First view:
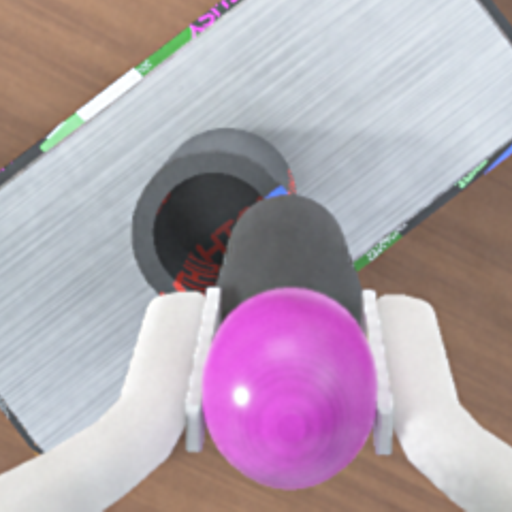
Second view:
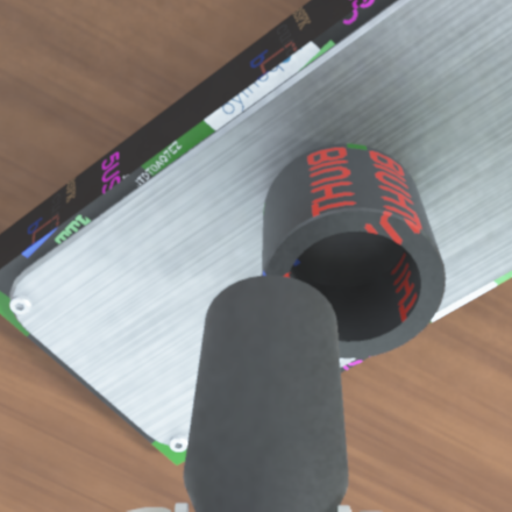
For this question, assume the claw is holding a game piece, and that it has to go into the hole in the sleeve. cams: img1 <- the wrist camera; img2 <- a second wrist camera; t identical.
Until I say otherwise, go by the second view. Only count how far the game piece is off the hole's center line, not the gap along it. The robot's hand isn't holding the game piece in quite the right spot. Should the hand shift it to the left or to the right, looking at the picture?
It should shift it to the right.
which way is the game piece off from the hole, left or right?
left
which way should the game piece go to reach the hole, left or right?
right
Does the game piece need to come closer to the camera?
No.
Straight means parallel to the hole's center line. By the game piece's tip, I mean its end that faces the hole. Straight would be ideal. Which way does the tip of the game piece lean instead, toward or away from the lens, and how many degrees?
Toward the lens, 4°
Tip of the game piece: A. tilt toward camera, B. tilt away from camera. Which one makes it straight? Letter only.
B
